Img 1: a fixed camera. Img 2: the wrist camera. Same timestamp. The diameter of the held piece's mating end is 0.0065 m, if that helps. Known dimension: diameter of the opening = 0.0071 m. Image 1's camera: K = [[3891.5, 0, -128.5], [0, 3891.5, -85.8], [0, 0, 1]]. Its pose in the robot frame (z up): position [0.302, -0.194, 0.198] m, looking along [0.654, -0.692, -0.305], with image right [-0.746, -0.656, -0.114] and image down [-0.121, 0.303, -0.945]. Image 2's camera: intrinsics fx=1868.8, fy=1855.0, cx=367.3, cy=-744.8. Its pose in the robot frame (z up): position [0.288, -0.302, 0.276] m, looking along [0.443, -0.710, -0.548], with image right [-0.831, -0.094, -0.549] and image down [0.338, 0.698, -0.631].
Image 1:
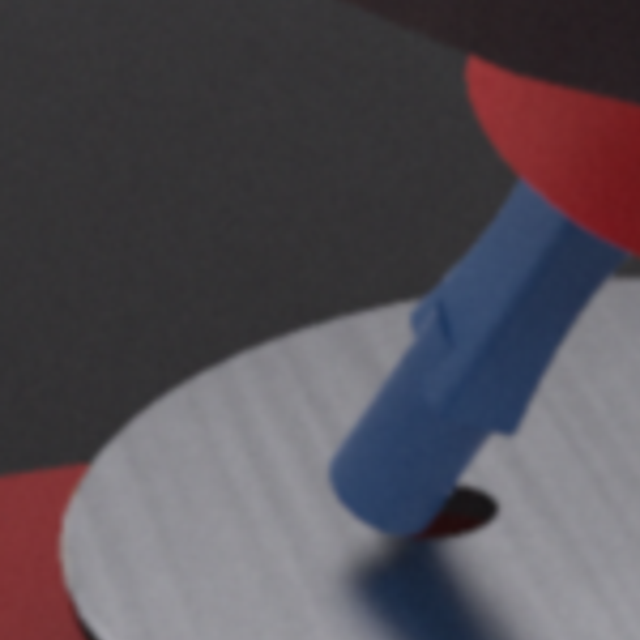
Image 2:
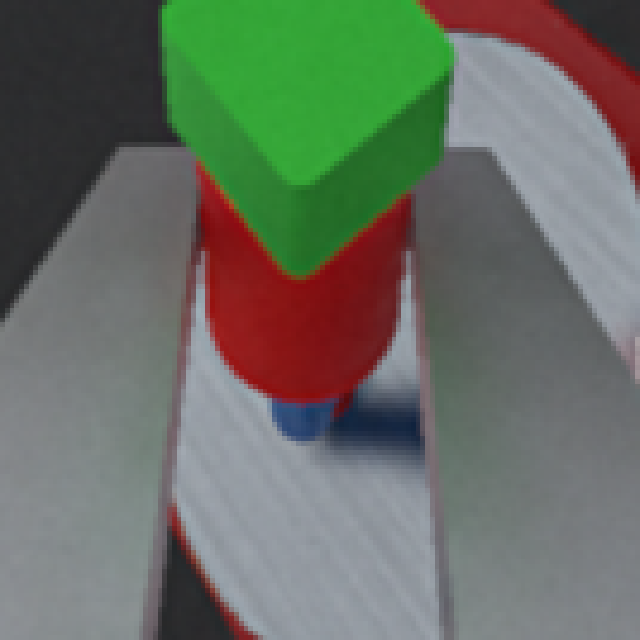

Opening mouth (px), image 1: (436, 510)
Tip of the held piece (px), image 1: (377, 493)
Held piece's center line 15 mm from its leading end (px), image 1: (504, 314)
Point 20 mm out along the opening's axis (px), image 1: (411, 187)
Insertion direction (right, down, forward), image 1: [0.11, 0.95, 0.31]
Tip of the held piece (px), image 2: (302, 408)
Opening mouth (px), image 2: (330, 381)
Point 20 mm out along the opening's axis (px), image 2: (218, 322)
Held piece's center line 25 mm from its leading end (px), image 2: (303, 309)
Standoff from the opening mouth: 1.9 mm
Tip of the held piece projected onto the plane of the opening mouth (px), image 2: (312, 414)
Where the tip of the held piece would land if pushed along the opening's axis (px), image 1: (380, 523)
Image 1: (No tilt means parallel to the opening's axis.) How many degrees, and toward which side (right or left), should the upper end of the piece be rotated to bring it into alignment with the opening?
31° to the left
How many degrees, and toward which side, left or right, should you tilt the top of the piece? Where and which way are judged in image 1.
31 degrees, left
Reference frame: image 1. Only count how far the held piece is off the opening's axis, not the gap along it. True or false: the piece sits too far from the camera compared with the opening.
False
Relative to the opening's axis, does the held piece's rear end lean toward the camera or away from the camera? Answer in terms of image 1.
Toward
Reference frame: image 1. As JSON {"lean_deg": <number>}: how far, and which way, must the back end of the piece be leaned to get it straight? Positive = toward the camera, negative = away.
{"lean_deg": -17}
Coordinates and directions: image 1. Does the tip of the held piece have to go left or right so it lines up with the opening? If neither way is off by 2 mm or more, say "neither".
Right
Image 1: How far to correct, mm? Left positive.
-3.3 mm
